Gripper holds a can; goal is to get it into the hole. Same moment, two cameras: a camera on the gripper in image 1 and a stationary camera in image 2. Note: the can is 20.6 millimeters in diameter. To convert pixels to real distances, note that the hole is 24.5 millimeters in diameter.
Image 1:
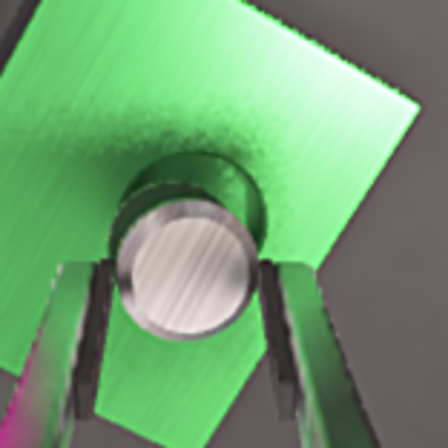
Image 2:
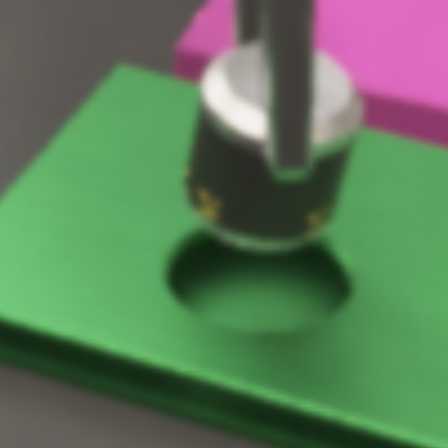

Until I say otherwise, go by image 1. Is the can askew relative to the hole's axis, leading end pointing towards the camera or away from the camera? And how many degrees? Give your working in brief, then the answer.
If it were straight, the can would be seen about 20° from end-on
It's seen about 15° from end-on
Its back end leans 20 - 15 = 5° towards the camera, so its leading end points away from the camera
Answer: Away, 5°

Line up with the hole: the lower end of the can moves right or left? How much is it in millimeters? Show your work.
Leading end at [169, 241], hole at [192, 224]
Gap along the axis ≈ 7.4 mm
Pushed straight in, it lands at [167, 227]
Its miss has a component of 25.1 px left
Scale that way ≈ 5.88 px/mm
Offset = 25.1 / 5.88 = 4.3 mm
Answer: Right, 4.3 mm

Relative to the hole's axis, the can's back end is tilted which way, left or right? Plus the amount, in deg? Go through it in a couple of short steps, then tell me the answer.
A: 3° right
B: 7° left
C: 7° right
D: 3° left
Leading end at [169, 241]
20 mm back along its center line: [189, 273]
If it were straight, that would be at [176, 288]
The difference has a component of 16.0 px right
At about 7.06 px/mm, that's 16.0 / 7.06 = 2.3 mm
Its back end leans asin(2.3 / 20) = 7° that way, so its leading end points left
Answer: C

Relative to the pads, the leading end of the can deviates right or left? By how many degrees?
Left, 9°
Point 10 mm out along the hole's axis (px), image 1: [196, 244]
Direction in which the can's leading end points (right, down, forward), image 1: [-0.16, -0.13, 0.98]
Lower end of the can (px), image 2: [255, 209]
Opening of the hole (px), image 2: [259, 273]
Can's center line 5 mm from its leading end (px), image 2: [262, 180]
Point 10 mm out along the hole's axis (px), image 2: [264, 211]
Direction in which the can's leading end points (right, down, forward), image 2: [-0.12, 0.67, 0.73]
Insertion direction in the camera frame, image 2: [-0.01, 0.74, 0.67]
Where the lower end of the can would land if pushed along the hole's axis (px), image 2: [252, 254]

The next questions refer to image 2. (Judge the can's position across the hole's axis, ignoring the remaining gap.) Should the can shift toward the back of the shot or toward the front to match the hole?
Toward the front

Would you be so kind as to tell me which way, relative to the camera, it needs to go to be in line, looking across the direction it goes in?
Toward the camera

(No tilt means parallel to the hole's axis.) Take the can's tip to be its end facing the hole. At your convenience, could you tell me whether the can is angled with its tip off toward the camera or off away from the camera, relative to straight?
Away
